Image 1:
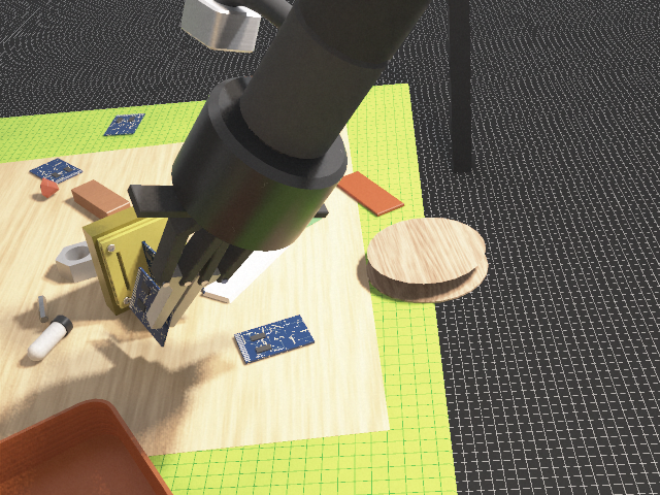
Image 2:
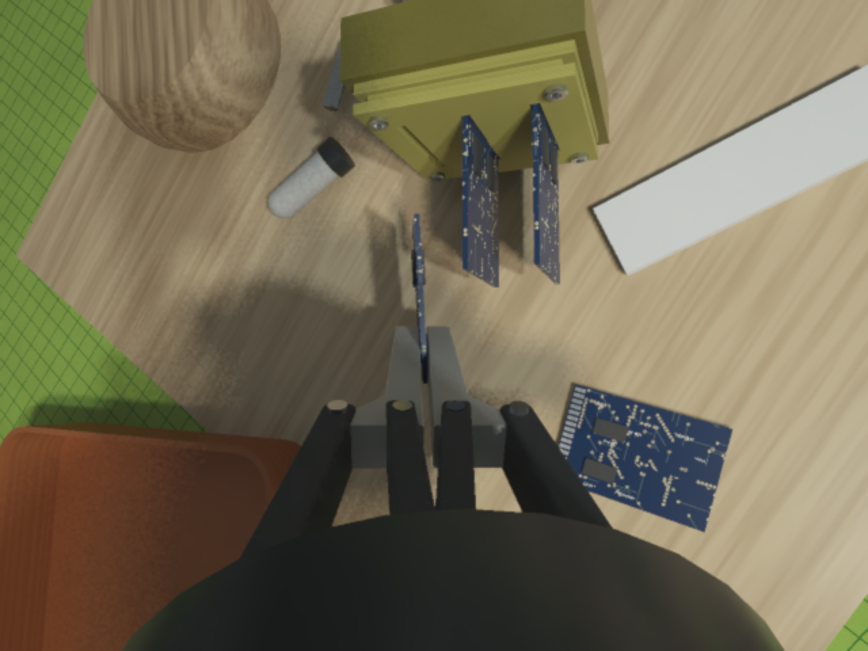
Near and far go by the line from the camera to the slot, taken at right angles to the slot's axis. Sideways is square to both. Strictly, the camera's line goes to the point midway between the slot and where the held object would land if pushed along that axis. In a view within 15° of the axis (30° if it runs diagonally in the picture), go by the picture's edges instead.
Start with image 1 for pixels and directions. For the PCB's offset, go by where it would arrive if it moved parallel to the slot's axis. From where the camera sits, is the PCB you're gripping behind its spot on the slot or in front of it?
In front

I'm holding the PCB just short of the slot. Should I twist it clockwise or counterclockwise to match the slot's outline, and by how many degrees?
Counterclockwise, 24.0 degrees.

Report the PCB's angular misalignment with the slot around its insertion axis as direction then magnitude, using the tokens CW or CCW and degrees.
CW 24.0

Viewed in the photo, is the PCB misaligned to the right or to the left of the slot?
Left

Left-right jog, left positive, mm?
-2 mm

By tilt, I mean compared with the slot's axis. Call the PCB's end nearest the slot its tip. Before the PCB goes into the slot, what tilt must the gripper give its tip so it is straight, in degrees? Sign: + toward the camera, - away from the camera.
-7.5°
